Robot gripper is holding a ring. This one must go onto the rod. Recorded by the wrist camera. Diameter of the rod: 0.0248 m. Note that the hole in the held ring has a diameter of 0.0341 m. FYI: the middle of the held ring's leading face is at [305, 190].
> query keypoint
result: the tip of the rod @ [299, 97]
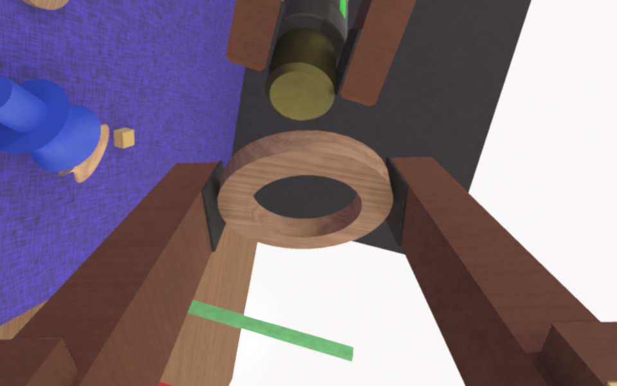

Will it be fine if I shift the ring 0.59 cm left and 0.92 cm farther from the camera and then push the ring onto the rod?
Not yet. That move goes the wrong way. Tilt the ring's rear end 6° left, pivoting on its leading end. Move the ring 0.59 cm left and 0.92 cm closer to the camera. Then push it straight on.

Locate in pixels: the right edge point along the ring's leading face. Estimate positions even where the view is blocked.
[385, 193]

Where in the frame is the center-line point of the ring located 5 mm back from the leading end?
[305, 203]

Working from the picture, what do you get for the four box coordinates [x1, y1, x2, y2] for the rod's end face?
[269, 71, 328, 119]

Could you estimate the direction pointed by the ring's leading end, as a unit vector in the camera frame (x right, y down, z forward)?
[-0.03, -0.81, 0.59]

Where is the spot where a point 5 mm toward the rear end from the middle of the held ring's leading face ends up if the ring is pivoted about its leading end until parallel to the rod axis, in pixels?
[303, 203]

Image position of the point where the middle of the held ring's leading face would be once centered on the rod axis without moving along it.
[288, 170]

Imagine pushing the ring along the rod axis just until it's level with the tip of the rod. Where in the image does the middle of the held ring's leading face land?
[312, 119]
